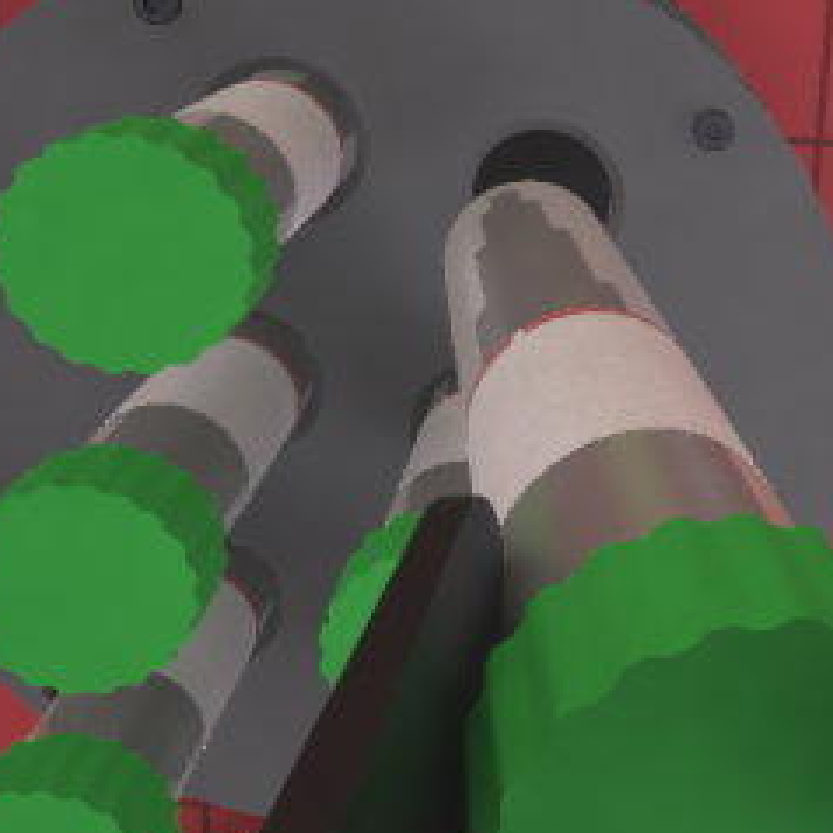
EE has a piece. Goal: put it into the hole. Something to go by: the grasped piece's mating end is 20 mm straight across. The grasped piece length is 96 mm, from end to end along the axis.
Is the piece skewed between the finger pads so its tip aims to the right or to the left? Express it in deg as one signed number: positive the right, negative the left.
-15

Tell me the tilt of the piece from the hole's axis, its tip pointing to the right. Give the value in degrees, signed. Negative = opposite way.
-10

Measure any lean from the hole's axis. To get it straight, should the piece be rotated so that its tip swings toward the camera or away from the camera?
Toward the camera
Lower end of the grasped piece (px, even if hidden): (526, 257)
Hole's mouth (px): (541, 200)
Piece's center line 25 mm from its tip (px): (551, 327)
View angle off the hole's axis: 15°
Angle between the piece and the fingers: 15°
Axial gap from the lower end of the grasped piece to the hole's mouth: 0.0275 m
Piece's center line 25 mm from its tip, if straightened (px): (506, 331)
